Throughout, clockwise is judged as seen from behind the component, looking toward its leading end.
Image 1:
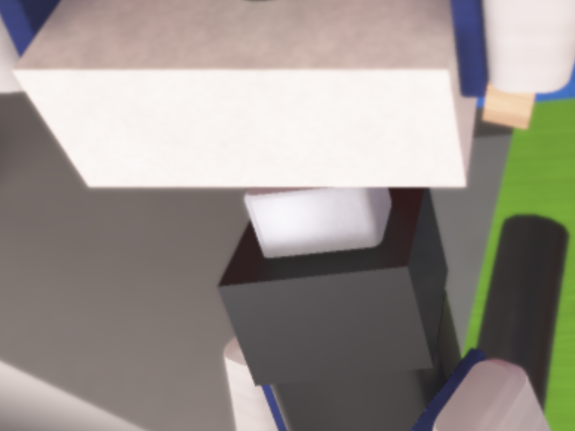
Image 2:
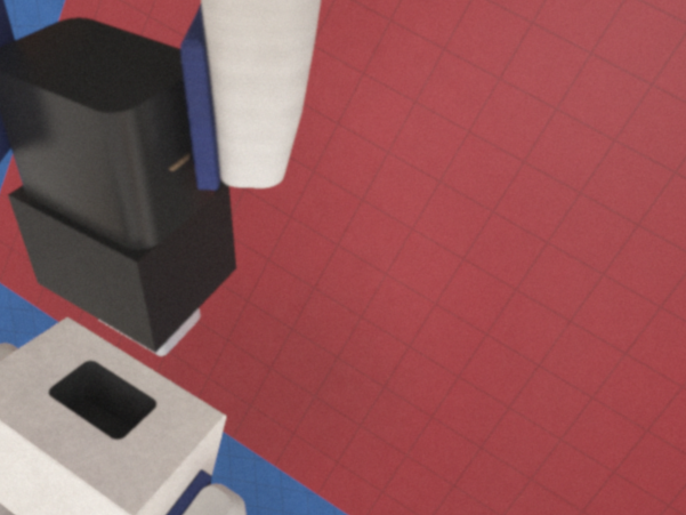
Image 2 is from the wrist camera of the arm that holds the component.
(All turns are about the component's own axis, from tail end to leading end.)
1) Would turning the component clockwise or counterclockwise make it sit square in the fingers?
counterclockwise
